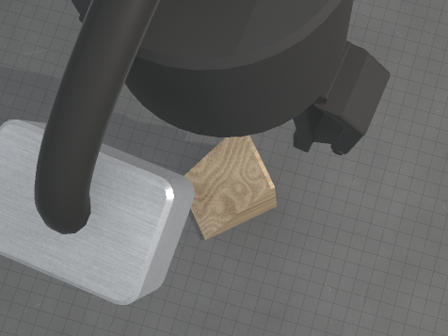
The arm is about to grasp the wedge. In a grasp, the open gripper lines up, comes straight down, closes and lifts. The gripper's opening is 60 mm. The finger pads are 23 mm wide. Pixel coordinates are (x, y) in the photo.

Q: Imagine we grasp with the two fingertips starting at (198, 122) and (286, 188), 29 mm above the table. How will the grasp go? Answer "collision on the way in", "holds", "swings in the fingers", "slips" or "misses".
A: holds
